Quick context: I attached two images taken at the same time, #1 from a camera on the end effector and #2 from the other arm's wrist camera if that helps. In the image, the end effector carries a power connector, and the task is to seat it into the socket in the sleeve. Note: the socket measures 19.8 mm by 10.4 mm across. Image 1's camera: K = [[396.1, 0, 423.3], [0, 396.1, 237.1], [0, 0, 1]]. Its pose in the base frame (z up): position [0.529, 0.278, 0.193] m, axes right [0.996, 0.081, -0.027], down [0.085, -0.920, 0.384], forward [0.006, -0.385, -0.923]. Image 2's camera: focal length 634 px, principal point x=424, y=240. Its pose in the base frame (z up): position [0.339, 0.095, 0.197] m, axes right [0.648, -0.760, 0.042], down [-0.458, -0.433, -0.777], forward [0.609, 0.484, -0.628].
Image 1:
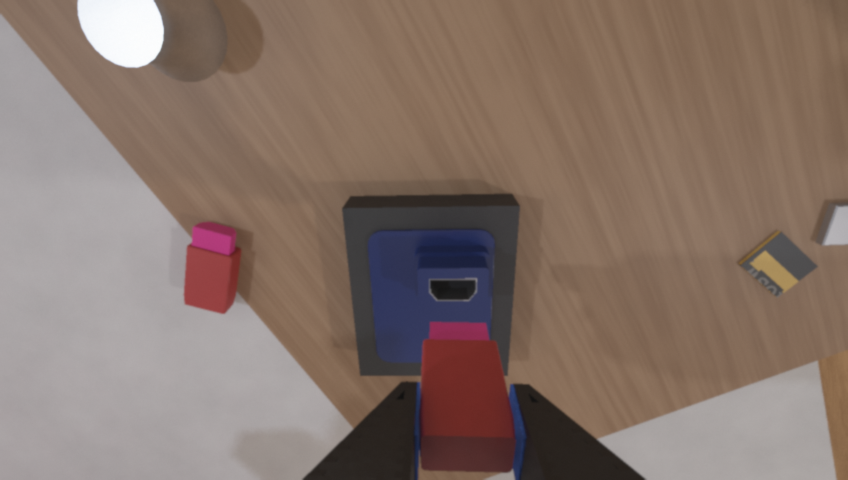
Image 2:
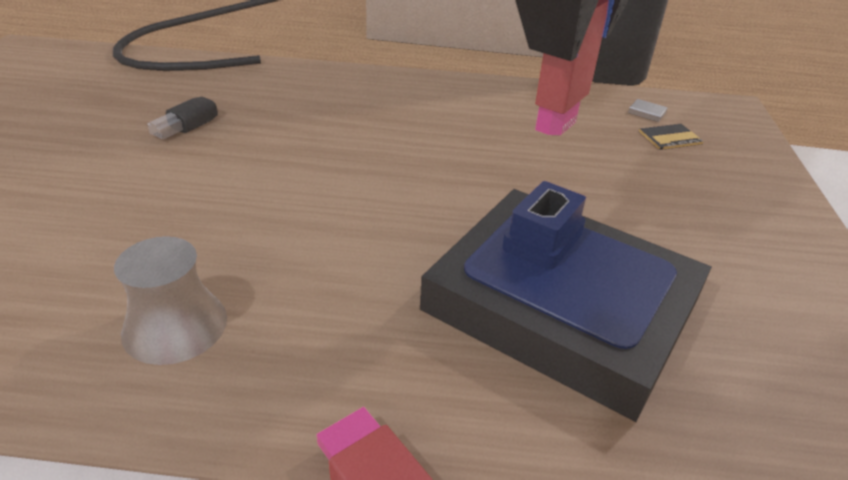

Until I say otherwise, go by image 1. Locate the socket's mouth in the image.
x=452, y=289
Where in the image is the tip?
x=457, y=333
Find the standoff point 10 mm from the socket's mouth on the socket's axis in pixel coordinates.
x=453, y=302
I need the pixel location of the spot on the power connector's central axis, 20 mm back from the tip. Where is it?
x=460, y=374
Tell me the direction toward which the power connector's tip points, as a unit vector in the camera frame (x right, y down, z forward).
[0.03, -0.38, 0.92]
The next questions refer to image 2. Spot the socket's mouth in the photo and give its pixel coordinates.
x=550, y=204
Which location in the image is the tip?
x=557, y=125
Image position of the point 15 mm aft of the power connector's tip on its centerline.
x=564, y=89
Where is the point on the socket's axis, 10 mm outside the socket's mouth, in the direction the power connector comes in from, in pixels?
x=554, y=184
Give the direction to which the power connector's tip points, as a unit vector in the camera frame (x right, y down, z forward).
[-0.04, 0.78, 0.63]
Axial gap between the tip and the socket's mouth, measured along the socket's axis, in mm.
36.4 mm
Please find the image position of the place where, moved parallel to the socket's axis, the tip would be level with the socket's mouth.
x=542, y=201
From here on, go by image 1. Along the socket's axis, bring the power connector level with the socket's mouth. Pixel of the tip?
x=453, y=282
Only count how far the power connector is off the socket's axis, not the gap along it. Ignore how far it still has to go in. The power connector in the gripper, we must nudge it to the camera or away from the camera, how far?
Away from the camera, 3.6 mm.
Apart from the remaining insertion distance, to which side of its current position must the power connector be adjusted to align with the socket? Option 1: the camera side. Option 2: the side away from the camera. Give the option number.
2
